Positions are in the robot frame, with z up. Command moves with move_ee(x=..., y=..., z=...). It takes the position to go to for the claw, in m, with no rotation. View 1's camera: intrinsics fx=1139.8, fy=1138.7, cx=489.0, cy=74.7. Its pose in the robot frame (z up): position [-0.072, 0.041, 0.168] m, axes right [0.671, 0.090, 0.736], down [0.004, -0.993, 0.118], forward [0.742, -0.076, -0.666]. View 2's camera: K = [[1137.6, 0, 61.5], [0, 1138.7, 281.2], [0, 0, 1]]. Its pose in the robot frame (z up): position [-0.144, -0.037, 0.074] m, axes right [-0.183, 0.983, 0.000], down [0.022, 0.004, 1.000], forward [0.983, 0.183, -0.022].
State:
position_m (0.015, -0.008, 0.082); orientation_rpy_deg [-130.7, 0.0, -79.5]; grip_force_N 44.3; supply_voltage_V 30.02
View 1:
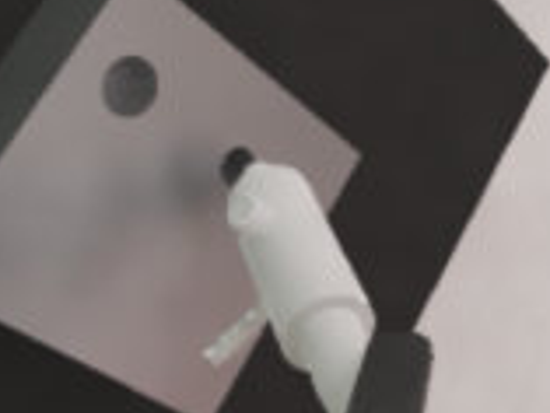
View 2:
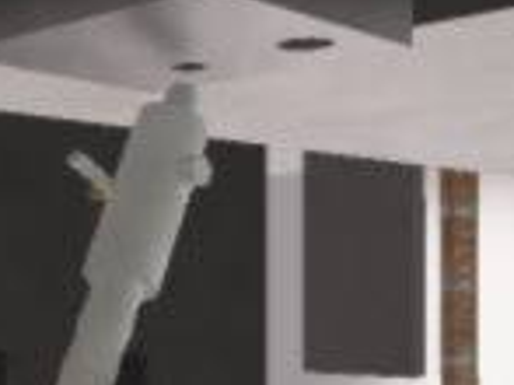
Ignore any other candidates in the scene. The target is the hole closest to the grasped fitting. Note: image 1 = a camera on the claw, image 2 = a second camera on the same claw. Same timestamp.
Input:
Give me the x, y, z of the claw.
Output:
(0.015, -0.008, 0.082)
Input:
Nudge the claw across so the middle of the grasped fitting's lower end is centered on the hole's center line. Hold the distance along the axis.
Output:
move_ee(x=0.014, y=-0.007, z=0.082)
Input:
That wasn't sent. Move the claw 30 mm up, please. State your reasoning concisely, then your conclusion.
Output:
Now at (0.015, -0.008, 0.082)
Move by (0.000, 0.000, 0.030)
x: 0.015 + 0.000 = 0.015
y: -0.008 + 0.000 = -0.008
z: 0.082 + 0.030 = 0.112
So: move_ee(x=0.015, y=-0.008, z=0.112)
